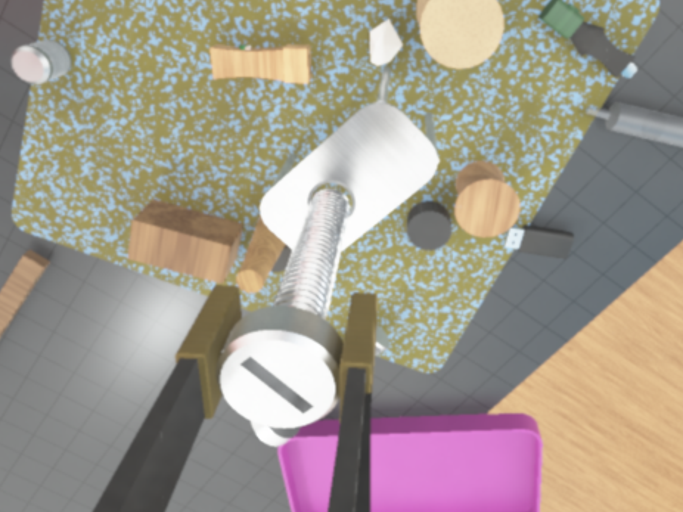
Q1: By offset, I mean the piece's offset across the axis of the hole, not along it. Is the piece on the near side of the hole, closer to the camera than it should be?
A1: No
